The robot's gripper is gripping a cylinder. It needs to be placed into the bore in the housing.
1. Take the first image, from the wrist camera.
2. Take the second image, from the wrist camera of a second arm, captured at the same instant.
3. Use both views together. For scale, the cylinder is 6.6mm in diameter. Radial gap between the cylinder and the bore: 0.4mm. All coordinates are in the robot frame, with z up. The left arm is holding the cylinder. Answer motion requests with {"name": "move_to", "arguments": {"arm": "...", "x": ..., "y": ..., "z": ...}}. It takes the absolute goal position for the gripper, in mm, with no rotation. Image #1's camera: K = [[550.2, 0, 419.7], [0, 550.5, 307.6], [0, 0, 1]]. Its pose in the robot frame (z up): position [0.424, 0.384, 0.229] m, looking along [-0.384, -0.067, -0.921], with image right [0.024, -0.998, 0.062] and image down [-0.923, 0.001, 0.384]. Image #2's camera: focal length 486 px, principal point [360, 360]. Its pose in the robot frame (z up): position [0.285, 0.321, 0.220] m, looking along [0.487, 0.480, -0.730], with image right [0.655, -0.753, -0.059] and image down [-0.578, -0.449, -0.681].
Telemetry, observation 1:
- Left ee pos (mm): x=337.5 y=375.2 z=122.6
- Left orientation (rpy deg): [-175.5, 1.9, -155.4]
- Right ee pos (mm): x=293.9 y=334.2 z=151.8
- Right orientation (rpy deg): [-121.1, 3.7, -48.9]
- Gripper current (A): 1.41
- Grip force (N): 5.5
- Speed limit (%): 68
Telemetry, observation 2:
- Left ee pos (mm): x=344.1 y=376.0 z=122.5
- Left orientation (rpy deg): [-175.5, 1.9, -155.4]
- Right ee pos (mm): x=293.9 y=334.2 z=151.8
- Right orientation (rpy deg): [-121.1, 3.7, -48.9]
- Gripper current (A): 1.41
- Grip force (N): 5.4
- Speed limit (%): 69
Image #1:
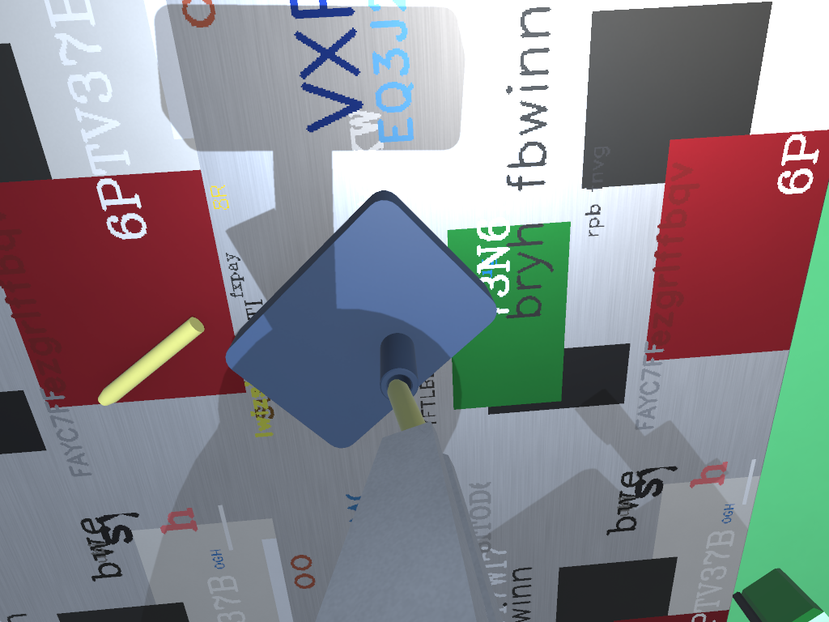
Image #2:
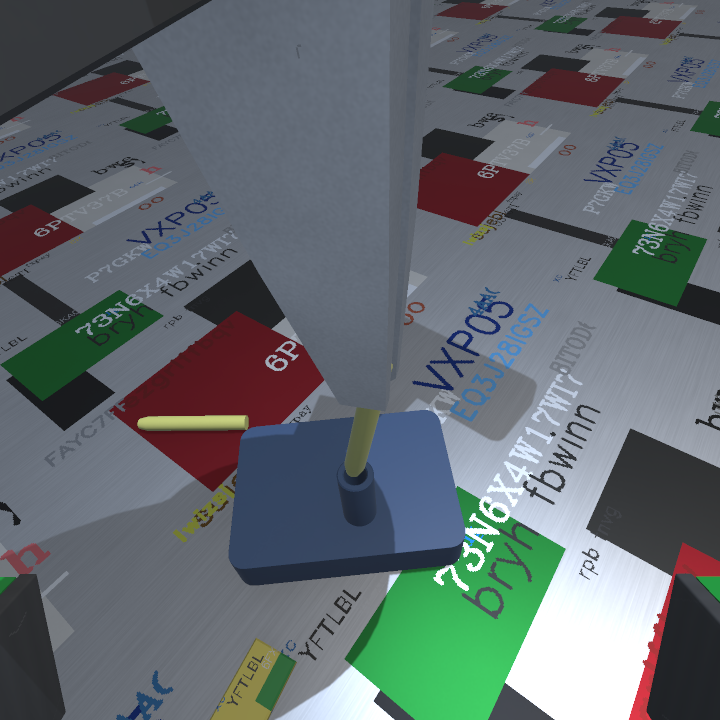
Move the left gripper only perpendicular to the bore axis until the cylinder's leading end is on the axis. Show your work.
Now at x=344.1 y=376.0 z=122.5
Move by x=-0.2 y=-1.0 z=0.0
x: 344.1 - 0.2 = 343.9
y: 376.0 - 1.0 = 375.0
z: 122.5 + 0.0 = 122.5
Final answer: {"name": "move_to", "arguments": {"arm": "left", "x": 343.9, "y": 375.0, "z": 122.5}}

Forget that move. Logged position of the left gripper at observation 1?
x=337.5 y=375.2 z=122.6
